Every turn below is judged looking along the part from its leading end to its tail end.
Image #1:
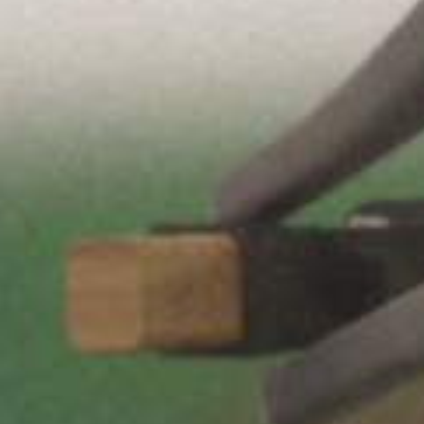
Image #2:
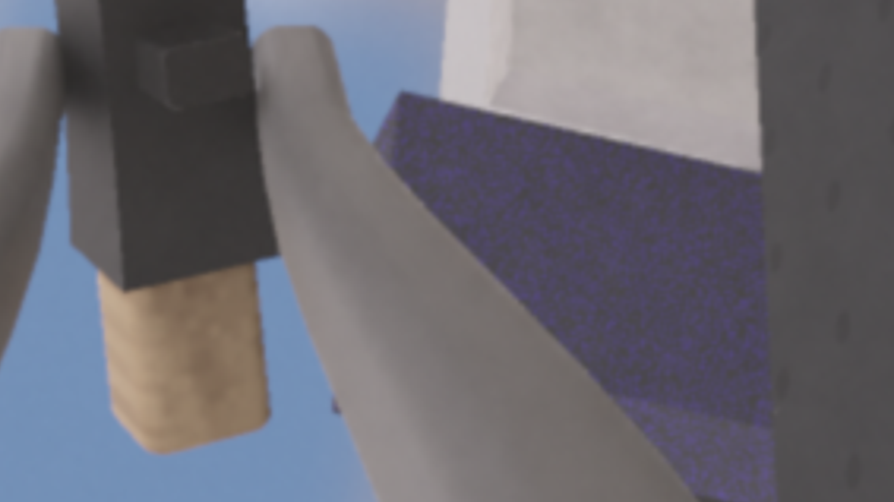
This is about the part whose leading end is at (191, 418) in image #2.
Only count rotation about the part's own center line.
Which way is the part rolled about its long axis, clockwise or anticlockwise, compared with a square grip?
clockwise

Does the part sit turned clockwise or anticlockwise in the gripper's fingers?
clockwise
